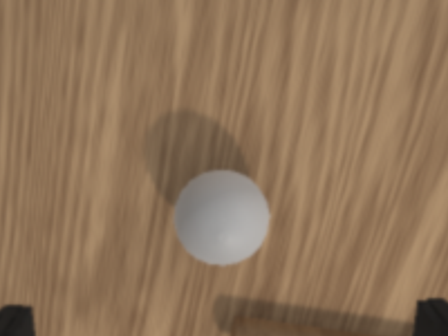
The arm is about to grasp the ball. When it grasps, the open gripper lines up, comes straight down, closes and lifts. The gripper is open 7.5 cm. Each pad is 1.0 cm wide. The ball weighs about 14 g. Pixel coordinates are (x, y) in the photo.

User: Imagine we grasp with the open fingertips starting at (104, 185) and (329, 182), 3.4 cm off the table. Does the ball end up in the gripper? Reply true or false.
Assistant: false
